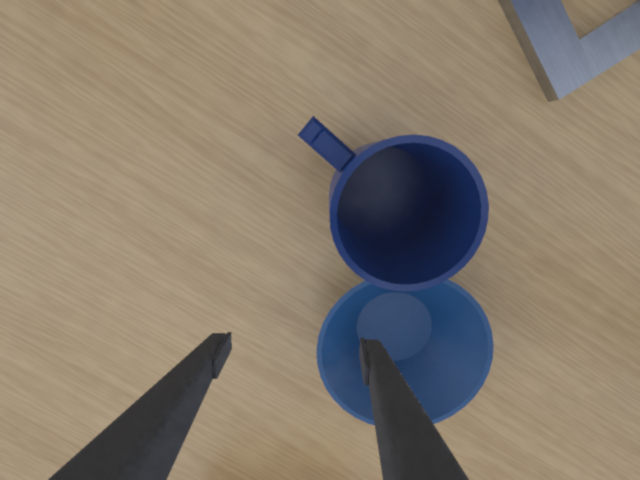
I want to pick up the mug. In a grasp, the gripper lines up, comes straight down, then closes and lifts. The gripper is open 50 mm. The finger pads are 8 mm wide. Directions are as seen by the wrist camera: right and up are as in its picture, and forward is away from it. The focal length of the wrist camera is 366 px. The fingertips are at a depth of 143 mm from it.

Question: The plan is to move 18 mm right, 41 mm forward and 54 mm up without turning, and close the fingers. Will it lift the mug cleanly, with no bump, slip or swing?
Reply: Yes.

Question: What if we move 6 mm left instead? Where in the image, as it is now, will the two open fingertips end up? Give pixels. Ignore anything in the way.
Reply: (216, 340) and (344, 345)

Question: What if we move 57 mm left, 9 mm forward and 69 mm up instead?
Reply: (100, 168) and (219, 172)

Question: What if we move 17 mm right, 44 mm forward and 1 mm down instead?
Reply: (285, 319) and (383, 323)

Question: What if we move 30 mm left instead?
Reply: (156, 340) and (283, 345)

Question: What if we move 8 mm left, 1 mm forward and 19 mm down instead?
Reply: (211, 388) and (338, 393)

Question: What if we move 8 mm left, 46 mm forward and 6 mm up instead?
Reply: (237, 304) and (333, 308)

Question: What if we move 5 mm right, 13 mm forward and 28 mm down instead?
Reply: (251, 397) and (368, 403)

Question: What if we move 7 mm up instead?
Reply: (230, 323) and (358, 329)
